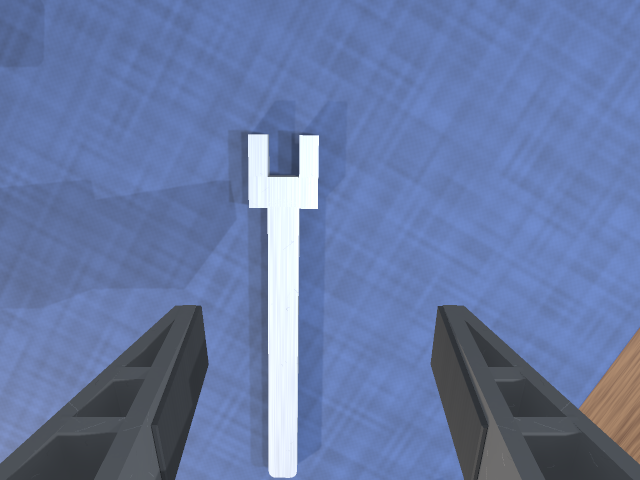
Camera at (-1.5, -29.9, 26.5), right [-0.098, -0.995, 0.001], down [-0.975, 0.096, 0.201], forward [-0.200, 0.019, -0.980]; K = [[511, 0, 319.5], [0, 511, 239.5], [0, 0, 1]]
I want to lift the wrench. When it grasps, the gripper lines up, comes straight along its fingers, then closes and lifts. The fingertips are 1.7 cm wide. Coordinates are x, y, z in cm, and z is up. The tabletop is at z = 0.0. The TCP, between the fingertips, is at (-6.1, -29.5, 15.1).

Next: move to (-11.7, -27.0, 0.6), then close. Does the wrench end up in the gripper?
Yes.
